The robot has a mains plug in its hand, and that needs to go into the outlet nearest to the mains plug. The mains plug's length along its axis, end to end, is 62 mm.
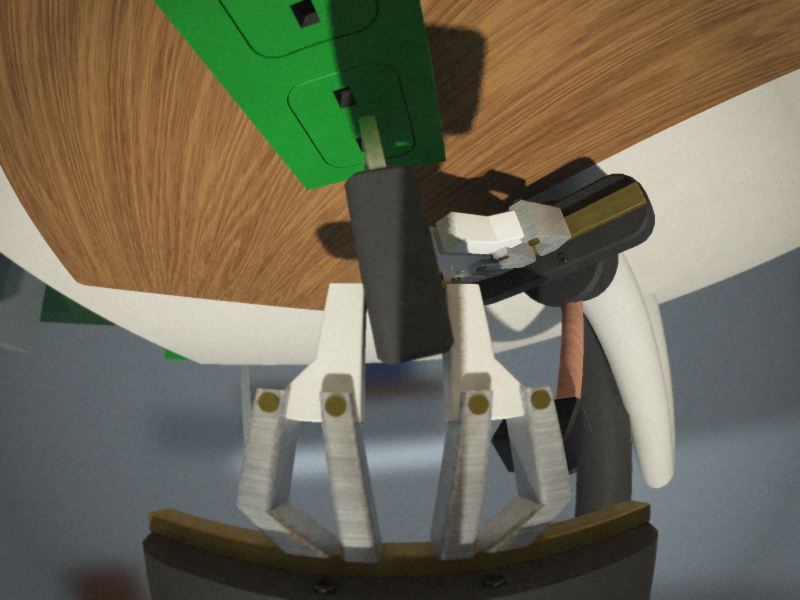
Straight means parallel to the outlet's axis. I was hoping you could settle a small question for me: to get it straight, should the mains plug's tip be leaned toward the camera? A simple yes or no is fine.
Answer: No
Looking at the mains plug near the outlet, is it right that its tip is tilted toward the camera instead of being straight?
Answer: Yes
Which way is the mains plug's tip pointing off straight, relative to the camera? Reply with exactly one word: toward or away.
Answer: toward
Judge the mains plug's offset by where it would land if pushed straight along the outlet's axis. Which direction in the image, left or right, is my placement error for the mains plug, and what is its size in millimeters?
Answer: Right, 3.4 mm
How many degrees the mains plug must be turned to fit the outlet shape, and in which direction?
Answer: 14° counterclockwise
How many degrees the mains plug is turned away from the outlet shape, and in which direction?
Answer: 14° clockwise
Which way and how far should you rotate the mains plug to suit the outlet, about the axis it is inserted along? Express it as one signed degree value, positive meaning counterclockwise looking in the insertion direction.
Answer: +14°
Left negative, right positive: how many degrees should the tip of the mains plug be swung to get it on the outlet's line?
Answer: 8°
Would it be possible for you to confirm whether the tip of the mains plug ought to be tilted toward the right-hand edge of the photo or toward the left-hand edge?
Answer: It ought to be tilted toward the right-hand edge.
